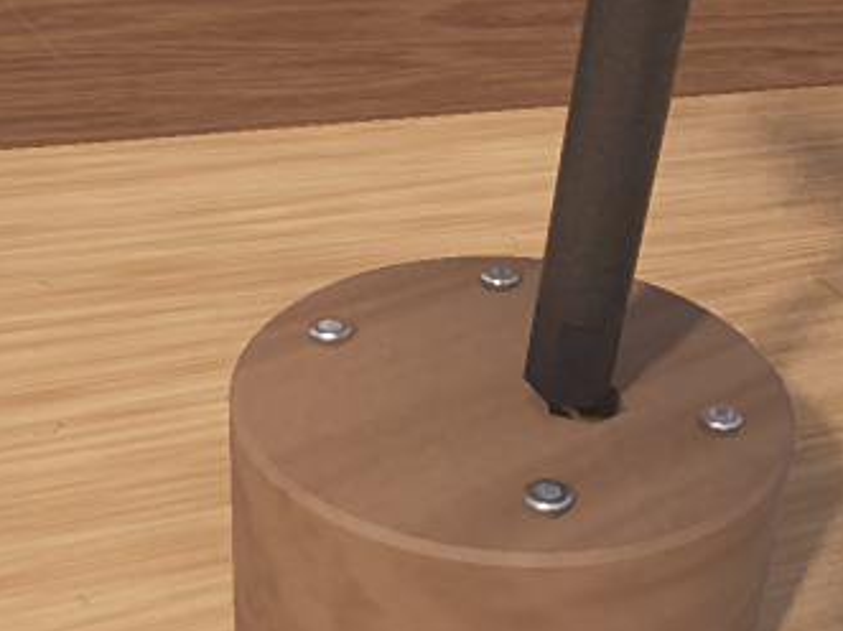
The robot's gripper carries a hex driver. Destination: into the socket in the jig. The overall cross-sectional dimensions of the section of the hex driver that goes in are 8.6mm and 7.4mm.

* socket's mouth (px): [584, 400]
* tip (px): [566, 386]
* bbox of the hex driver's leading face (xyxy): [530, 365, 601, 407]
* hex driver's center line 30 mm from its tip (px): [618, 109]
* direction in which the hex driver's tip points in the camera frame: [-0.18, 0.84, 0.52]
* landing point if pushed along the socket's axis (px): [563, 408]
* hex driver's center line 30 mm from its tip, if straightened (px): [596, 96]
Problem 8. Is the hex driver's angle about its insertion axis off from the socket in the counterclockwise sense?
Yes.
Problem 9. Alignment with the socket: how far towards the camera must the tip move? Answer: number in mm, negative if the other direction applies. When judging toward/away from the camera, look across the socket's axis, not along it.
-2
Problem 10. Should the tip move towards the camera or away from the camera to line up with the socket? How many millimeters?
away, 2 mm
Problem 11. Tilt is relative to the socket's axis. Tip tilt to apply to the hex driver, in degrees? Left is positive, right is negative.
-3.9°
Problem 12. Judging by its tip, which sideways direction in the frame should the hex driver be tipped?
Right
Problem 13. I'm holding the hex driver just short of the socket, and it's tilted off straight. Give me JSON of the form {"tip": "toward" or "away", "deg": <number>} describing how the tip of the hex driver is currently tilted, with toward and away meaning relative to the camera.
{"tip": "away", "deg": 4.4}
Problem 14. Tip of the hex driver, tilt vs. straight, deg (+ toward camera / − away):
-4.4°
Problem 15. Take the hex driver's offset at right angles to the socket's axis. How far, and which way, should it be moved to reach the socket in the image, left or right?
2 mm right
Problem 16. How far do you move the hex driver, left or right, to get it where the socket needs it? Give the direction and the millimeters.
2 mm right
